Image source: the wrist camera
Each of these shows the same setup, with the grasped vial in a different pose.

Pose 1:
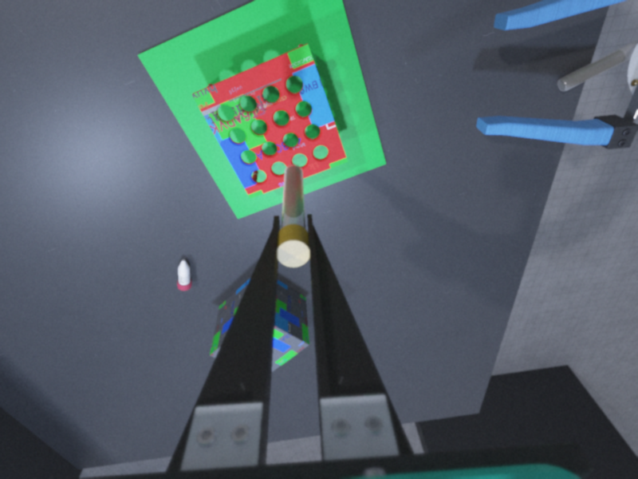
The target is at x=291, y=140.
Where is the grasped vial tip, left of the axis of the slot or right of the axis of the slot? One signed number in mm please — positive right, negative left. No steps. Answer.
0.6
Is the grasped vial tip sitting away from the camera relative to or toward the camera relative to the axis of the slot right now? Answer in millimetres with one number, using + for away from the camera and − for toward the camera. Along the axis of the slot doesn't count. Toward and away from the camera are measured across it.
-3.9
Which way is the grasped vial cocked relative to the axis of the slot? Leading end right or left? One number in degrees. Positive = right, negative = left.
1
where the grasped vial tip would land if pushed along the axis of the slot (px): x=291, y=136
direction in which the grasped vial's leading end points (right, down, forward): [-0.06, -0.56, 0.83]

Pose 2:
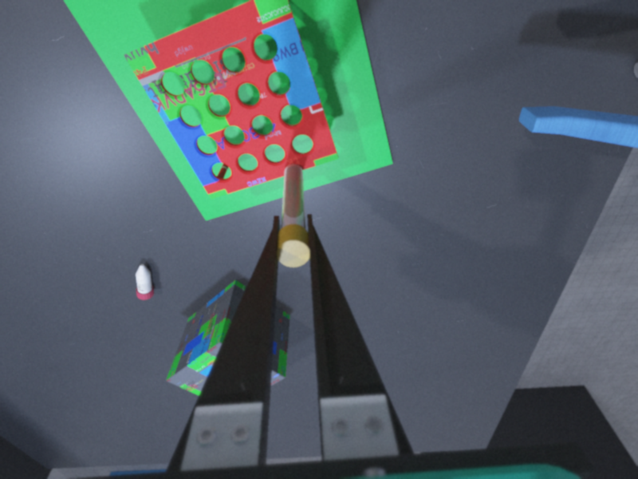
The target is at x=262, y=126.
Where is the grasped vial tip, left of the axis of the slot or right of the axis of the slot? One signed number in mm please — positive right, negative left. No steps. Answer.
25.1
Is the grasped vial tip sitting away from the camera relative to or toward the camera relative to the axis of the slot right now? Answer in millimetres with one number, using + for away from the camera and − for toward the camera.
23.6
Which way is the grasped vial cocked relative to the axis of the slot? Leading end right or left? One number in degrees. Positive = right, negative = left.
-2
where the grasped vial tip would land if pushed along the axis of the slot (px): x=293, y=170
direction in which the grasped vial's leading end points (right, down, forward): [-0.06, -0.56, 0.83]

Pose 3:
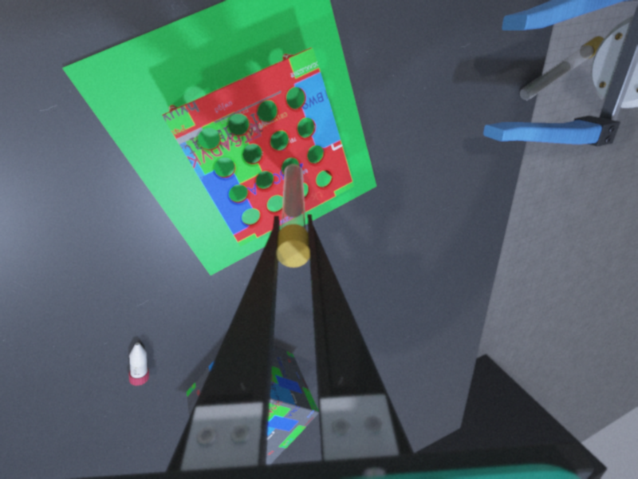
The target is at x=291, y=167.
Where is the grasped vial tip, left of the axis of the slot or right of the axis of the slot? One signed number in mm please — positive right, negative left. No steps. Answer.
0.0
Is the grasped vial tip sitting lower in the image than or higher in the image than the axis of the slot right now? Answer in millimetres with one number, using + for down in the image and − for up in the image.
1.7
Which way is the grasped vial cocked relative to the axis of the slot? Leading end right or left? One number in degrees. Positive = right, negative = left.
20
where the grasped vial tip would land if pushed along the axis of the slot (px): x=291, y=170
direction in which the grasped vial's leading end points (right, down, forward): [-0.06, -0.56, 0.83]

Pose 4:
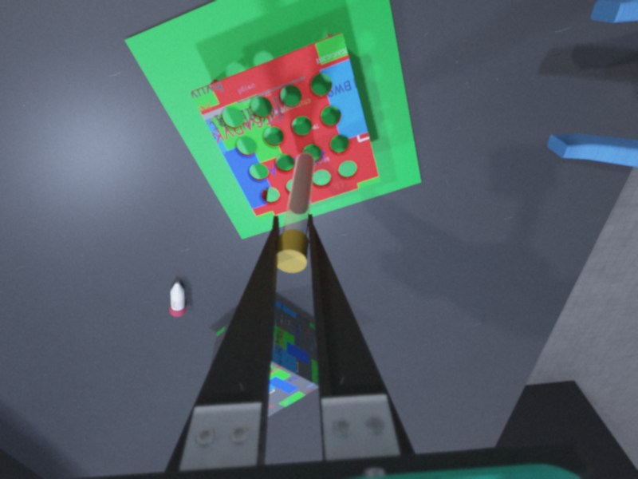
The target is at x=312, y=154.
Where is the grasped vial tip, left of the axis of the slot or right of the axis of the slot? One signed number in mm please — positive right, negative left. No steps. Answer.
-4.6
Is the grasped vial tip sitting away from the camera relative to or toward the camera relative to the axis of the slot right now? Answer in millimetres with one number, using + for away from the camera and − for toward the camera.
-0.5
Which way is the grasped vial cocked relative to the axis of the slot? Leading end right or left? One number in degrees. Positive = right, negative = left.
7
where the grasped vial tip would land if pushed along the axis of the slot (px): x=305, y=154
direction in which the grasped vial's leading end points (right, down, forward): [0.05, -0.67, 0.74]

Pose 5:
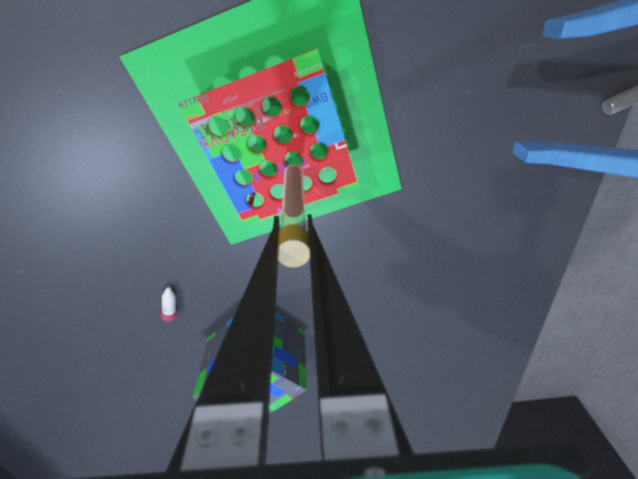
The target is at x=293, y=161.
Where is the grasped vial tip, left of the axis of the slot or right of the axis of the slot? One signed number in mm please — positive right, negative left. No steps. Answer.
0.0
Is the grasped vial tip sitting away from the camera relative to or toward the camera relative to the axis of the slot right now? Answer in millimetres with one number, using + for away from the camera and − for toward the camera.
0.0
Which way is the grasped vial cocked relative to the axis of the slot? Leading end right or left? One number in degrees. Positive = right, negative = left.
0
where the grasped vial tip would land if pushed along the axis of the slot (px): x=293, y=161
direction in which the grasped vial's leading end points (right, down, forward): [-0.06, -0.56, 0.83]

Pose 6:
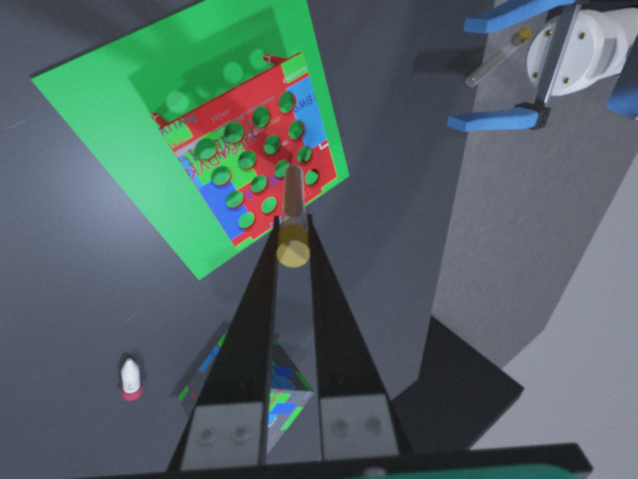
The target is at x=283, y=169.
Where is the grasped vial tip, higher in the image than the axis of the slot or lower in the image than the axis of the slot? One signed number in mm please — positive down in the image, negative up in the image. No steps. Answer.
-2.3
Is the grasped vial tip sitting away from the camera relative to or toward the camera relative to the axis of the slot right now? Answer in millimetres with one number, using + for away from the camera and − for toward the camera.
0.1
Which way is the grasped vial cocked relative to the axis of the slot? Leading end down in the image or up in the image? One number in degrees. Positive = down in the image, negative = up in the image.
-19
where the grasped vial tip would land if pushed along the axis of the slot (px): x=285, y=167
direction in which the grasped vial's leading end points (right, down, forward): [-0.06, -0.56, 0.83]

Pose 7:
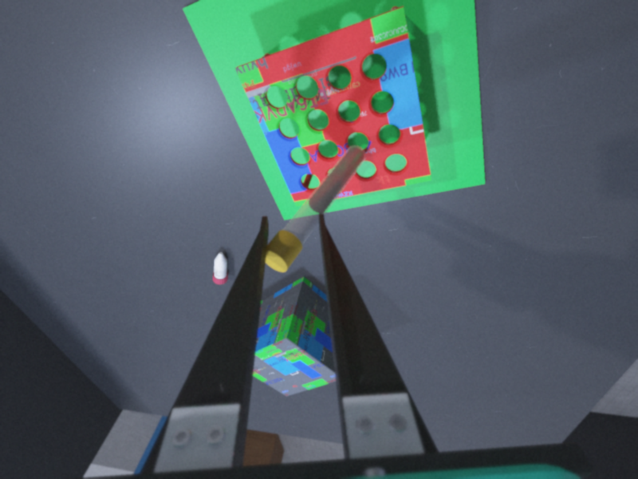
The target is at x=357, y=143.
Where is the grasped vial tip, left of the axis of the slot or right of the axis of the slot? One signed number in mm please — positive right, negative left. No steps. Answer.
1.0
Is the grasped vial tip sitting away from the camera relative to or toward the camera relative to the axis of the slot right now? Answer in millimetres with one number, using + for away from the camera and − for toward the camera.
4.7
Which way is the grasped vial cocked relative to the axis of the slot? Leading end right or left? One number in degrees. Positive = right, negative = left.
18
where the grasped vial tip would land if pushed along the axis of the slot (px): x=357, y=150
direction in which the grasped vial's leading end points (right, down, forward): [0.49, -0.69, 0.54]

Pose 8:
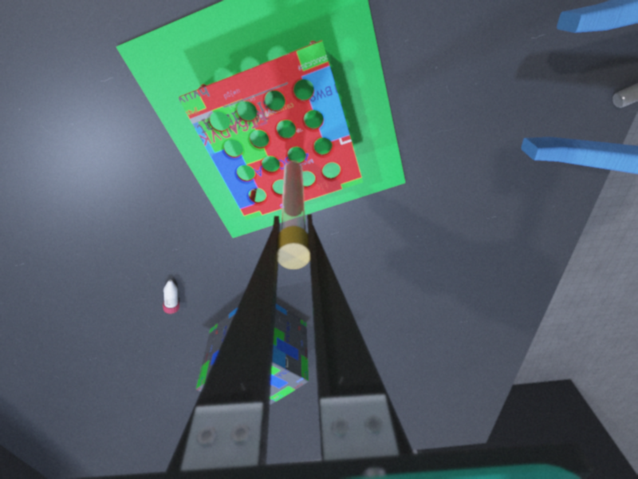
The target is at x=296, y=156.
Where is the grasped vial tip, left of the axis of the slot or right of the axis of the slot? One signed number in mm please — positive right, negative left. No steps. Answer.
-2.4
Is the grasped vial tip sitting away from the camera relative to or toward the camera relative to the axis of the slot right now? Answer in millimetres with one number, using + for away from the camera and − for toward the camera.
1.2
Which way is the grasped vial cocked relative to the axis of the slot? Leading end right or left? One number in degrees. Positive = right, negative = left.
0
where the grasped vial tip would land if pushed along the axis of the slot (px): x=293, y=158
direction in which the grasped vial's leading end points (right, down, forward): [-0.06, -0.59, 0.80]
